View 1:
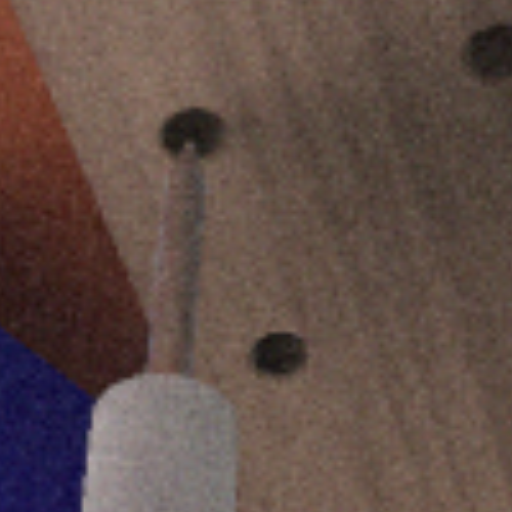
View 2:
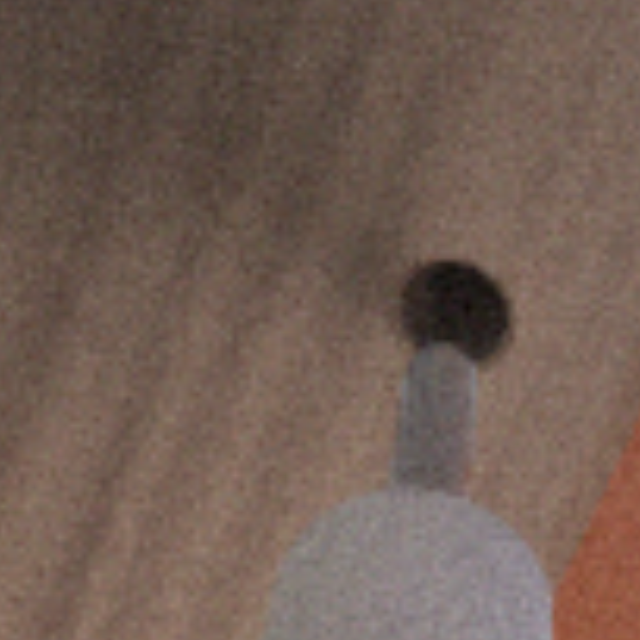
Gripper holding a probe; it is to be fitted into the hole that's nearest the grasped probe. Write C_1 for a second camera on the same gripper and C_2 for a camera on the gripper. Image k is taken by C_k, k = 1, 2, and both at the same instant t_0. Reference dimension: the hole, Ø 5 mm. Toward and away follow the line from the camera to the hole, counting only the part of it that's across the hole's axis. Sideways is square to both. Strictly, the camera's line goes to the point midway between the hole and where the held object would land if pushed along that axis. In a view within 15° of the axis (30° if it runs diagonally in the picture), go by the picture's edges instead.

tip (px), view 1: [188, 143]
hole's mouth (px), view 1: [194, 137]
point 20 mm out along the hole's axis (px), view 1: [199, 299]
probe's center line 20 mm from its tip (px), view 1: [173, 322]
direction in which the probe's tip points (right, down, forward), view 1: [0.09, -0.68, 0.73]
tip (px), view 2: [445, 345]
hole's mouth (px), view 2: [451, 317]
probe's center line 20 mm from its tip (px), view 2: [425, 512]
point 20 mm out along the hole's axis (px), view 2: [382, 478]
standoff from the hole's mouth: 1.8 mm
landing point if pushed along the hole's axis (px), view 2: [450, 333]
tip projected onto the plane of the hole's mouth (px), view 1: [188, 130]

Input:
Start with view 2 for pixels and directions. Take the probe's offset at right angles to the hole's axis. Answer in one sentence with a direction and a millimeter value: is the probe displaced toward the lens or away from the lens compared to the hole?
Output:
It is displaced 0.7 mm away from the lens.

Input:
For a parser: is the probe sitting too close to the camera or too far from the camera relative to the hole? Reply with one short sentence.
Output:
It is too far from the camera.

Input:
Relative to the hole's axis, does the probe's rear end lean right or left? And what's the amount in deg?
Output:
5 deg right

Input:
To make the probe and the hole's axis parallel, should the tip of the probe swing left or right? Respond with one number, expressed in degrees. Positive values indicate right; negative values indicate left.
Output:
5

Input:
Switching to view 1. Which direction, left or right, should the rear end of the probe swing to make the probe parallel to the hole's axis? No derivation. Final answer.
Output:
right

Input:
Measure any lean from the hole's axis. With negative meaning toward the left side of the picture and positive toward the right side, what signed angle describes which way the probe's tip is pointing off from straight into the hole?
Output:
+4°
